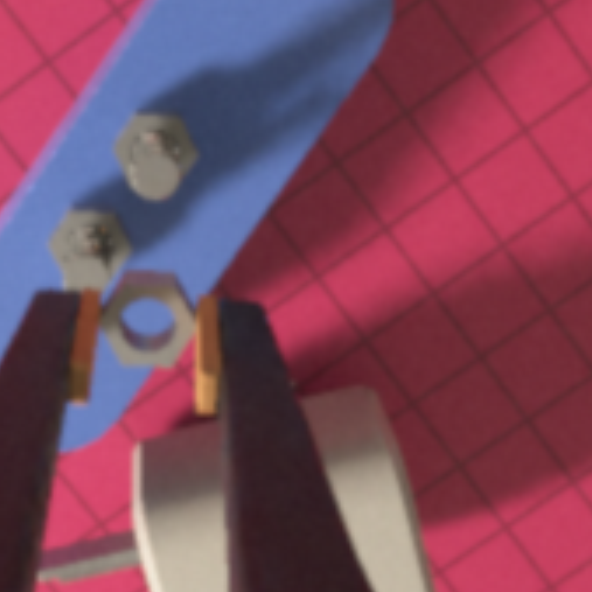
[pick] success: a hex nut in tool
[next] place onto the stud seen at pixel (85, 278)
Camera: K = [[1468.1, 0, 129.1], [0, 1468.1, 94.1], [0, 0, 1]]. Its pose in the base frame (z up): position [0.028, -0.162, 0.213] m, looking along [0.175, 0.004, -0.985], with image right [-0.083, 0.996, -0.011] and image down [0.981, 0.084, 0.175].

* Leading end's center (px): [148, 309]
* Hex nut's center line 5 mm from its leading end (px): [148, 325]
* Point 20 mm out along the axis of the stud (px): [78, 332]
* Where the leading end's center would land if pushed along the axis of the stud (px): [148, 280]
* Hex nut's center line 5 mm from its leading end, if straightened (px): [149, 323]
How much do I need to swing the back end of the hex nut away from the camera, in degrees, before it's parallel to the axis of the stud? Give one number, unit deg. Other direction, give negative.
-3.4
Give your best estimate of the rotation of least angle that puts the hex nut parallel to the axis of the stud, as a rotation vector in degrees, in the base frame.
[-1, -3, 0]
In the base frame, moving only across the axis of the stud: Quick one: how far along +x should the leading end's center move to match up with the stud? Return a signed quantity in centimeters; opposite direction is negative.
0.0
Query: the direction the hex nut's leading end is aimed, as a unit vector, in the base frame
[-0.06, 0.02, -1.00]
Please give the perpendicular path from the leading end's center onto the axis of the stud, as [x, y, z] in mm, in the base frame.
[0.4, -7.7, 0.0]
